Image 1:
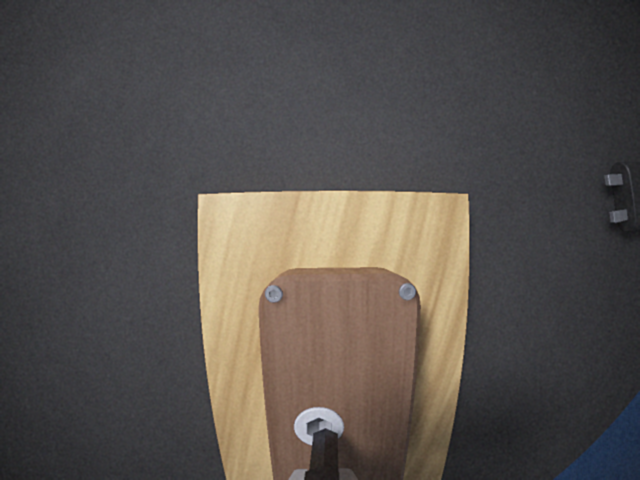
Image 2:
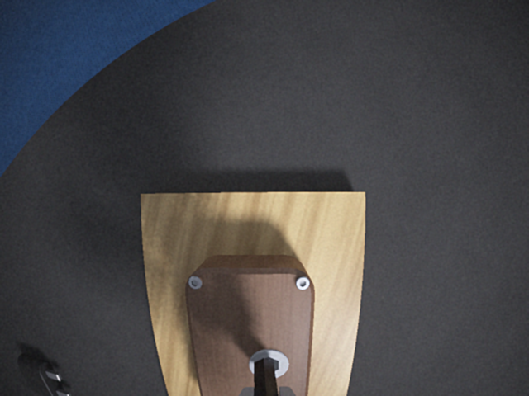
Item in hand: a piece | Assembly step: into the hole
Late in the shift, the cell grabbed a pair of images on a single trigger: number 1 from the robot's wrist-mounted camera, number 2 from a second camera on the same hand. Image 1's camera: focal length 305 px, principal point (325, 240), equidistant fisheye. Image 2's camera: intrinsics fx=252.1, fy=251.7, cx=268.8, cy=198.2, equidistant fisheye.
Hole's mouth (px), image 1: (319, 428)
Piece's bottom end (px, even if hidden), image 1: (325, 437)
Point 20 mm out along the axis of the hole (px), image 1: (319, 466)
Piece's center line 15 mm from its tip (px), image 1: (324, 466)
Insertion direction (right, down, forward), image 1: [-0.02, 0.00, 1.00]
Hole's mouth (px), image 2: (268, 365)
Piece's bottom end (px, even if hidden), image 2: (263, 365)
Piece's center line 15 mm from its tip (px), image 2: (265, 389)
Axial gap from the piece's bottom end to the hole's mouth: 2.7 mm
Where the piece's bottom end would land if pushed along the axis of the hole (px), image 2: (263, 361)
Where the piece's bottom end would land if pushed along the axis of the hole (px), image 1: (325, 433)

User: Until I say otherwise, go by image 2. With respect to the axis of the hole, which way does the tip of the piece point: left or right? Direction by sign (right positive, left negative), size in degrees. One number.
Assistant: -3

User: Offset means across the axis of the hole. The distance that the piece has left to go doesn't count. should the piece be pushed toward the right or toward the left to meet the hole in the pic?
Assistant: toward the right

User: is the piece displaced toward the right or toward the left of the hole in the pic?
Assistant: toward the left

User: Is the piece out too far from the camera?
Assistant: No
